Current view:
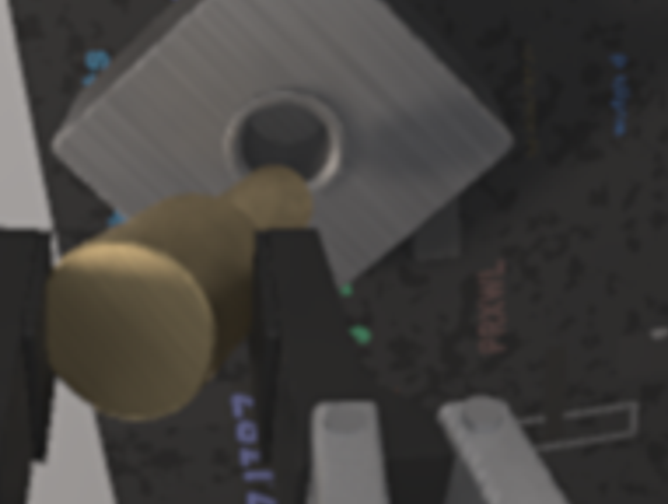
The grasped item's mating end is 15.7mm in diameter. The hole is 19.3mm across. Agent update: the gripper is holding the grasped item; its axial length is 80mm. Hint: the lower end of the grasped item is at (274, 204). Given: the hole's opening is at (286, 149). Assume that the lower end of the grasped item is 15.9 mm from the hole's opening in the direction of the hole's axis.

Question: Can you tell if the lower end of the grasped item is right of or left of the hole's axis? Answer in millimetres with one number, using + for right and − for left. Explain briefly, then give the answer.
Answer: Leading end at (274, 204), hole at (286, 149)
Gap along the axis ≈ 15.9 mm
Pushed straight in, it lands at (275, 171)
Its miss has a component of 10.4 px left
Scale that way ≈ 4.77 px/mm
Offset = 10.4 / 4.77 = 2.2 mm
=> -2.2
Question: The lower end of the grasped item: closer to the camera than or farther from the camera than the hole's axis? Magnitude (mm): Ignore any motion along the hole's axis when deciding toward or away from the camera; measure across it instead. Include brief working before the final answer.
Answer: Leading end at (274, 204), hole at (286, 149)
Gap along the axis ≈ 15.9 mm
Pushed straight in, it lands at (275, 171)
Its miss has a component of 21.5 px farther from the camera
Scale that way ≈ 4.34 px/mm
Offset = 21.5 / 4.34 = 5.0 mm
=> farther, 5.0 mm
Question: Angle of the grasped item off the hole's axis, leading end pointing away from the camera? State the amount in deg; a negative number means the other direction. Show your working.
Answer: Leading end at (274, 204)
50 mm back along its center line: (195, 272)
If it were straight, that would be at (268, 345)
The difference has a component of 62.2 px closer to the camera
At about 5.4 px/mm, that's 62.2 / 5.4 = 11.5 mm
Its rear end leans asin(11.5 / 50) = 13° that way, so its leading end points farther from the camera
=> +13
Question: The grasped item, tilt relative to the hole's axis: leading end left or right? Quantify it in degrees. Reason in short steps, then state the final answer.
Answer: Leading end at (274, 204)
50 mm back along its center line: (195, 272)
If it were straight, that would be at (268, 345)
The difference has a component of 74.9 px left
At about 6.46 px/mm, that's 74.9 / 6.46 = 11.6 mm
Its rear end leans asin(11.6 / 50) = 13° that way, so its leading end points right
=> right, 13°
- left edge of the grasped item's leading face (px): (236, 201)
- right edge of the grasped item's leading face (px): (313, 207)
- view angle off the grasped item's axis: 19°
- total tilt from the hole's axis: 19°
